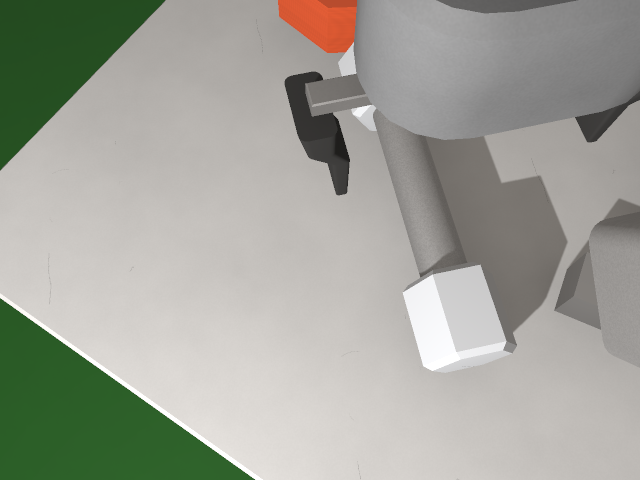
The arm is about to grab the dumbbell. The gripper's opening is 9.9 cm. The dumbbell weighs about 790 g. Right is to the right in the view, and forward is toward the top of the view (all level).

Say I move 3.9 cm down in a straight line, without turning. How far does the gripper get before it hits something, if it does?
All the way
